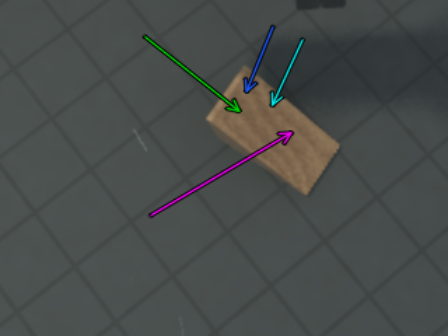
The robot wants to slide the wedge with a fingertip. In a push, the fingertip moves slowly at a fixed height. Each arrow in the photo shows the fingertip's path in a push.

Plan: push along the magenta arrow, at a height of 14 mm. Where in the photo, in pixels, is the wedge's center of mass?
(264, 127)

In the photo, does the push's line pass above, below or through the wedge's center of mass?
Below it

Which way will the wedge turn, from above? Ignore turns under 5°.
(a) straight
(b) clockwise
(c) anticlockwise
c
